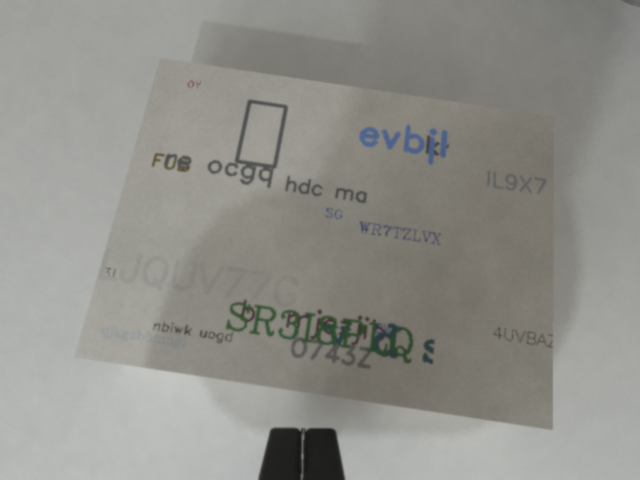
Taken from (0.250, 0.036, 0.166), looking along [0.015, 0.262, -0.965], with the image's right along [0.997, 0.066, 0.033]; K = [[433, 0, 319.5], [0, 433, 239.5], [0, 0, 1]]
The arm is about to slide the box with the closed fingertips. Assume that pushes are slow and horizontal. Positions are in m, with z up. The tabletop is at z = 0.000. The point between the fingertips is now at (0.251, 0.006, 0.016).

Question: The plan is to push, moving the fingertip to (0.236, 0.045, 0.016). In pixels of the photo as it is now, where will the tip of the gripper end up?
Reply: (266, 325)

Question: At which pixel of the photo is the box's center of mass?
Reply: (333, 239)

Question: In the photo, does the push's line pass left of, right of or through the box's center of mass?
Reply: Left of it

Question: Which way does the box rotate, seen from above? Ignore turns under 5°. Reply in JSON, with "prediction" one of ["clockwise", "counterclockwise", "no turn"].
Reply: {"prediction": "clockwise"}

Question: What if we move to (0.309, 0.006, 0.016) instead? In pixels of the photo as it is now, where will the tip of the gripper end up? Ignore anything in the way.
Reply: (484, 465)

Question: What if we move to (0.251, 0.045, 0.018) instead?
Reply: (311, 326)

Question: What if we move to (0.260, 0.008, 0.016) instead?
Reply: (329, 448)
